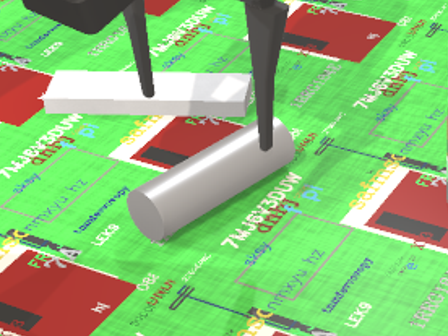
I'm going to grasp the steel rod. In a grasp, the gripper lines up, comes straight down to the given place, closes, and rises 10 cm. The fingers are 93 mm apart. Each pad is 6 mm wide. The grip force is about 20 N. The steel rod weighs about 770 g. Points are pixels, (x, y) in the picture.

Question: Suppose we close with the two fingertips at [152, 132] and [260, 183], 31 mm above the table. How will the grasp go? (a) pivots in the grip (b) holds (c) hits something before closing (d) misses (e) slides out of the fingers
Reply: e
